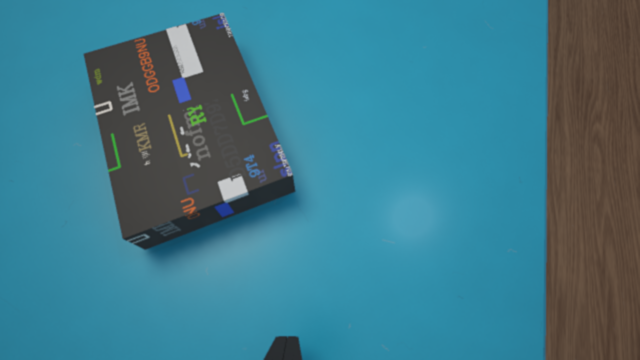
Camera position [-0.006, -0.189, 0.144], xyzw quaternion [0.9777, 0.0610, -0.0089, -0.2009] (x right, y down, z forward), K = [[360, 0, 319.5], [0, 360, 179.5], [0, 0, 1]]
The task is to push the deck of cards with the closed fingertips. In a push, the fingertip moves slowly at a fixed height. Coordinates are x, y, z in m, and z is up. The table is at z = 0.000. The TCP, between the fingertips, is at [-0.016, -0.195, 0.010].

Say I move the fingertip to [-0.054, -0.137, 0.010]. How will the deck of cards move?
It slides along with almost no turn.

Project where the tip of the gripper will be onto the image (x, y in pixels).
[216, 178]
